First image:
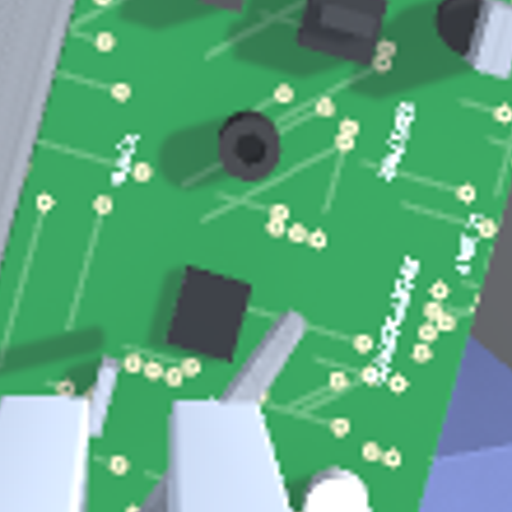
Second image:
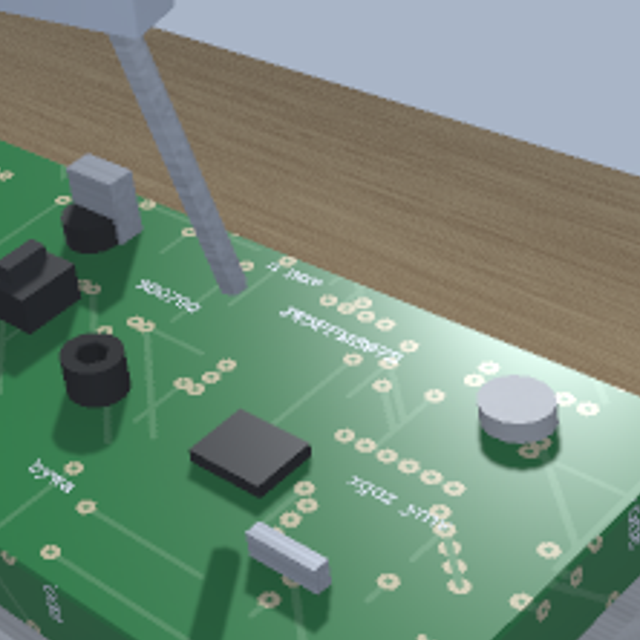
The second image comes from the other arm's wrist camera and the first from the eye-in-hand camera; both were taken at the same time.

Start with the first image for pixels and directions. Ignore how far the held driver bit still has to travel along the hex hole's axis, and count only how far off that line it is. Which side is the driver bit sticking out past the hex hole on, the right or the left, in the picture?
right
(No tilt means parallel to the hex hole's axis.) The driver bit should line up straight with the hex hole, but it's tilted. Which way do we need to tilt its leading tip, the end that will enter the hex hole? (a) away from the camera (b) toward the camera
b
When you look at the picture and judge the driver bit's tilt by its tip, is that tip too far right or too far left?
The tip is too far right.
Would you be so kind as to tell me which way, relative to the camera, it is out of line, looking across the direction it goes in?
Away from the camera
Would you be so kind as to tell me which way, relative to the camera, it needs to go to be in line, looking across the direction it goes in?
Toward the camera
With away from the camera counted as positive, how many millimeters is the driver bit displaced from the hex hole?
16.8 mm
